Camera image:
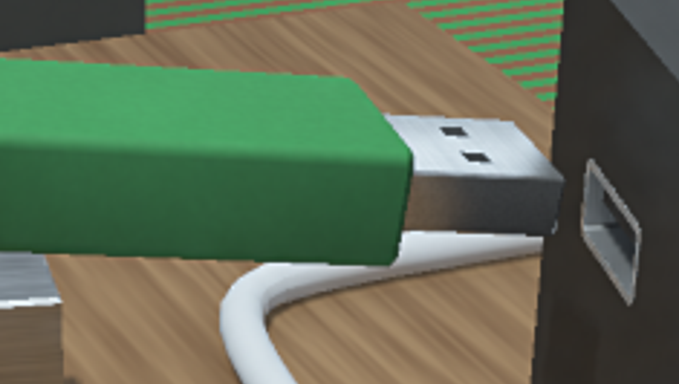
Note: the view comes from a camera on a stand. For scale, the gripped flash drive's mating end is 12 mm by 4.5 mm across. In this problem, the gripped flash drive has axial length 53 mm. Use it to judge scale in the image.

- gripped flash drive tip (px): (533, 178)
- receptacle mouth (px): (610, 230)
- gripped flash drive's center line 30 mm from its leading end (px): (129, 158)
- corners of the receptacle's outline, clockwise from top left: (589, 166), (638, 233), (631, 298), (583, 228)
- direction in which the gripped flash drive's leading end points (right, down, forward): [0.97, 0.00, 0.24]
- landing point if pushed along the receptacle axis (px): (594, 175)
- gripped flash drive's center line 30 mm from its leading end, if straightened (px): (120, 197)
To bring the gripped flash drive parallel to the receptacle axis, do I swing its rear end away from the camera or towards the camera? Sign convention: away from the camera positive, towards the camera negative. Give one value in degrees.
+6.4
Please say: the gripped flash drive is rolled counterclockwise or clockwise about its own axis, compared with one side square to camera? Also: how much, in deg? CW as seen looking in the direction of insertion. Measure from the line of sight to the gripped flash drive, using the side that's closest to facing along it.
clockwise, 19.6 degrees
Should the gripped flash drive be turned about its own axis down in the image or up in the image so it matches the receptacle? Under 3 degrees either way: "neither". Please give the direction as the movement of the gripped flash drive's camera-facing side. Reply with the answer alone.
neither
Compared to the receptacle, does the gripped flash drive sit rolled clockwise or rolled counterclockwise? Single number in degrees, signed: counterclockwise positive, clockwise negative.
+1.4
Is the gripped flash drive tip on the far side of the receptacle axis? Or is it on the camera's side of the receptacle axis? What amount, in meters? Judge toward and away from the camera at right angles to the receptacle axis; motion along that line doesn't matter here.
far side, 0.0037 m
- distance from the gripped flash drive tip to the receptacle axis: 0.0054 m
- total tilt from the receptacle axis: 8.1 degrees
